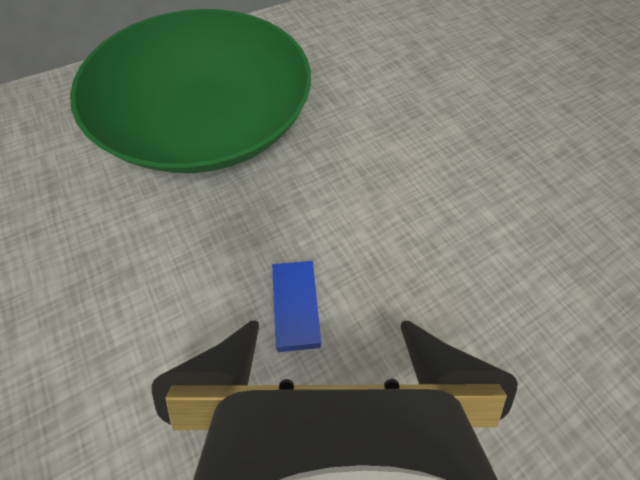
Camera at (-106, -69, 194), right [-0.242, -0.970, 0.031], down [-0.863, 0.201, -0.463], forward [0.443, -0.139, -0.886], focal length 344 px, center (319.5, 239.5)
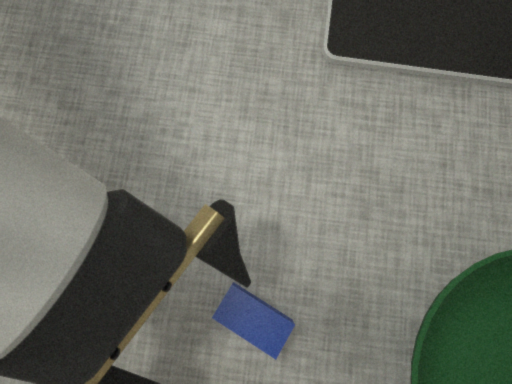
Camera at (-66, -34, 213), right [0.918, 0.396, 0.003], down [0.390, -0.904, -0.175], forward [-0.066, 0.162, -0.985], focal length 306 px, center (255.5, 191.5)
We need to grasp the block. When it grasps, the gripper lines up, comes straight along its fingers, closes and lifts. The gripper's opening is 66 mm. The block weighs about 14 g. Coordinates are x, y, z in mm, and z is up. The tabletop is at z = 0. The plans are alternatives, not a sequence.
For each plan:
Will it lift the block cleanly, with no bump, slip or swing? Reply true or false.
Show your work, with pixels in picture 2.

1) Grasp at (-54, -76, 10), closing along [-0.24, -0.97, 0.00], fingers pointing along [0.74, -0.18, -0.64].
Open fingertips: (212, 362) and (276, 273)
Their height above the table: 10 mm
Way in: clear.
The fingers overlap it by 11 mm from their tips.
Width at the pads: 23 mm
Once gripped, the pads press on it about 5° from head-on.
Weight: about 14 g
Center of mass: (253, 318)
The pads can hold that.
Answer: true

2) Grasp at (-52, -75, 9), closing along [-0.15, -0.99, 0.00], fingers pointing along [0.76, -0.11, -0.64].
Open fingertips: (221, 365) and (277, 271)
Their height above the table: 9 mm
Way in: clear.
The fingers overlap it by 12 mm from their tips.
Width at the pads: 22 mm
Once gripped, the pads press on it head-on.
Weight: about 14 g
Center of mass: (253, 318)
The pads can hold that.
Answer: true

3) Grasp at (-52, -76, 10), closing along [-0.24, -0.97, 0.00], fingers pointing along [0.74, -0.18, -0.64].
Open fingertips: (216, 363) and (279, 274)
Their height above the table: 10 mm
Way in: clear.
The fingers overlap it by 10 mm from their tips.
Width at the pads: 23 mm
Once gripped, the pads press on it about 5° from head-on.
Weight: about 14 g
Center of mass: (253, 318)
The pads can hold that.
Answer: true
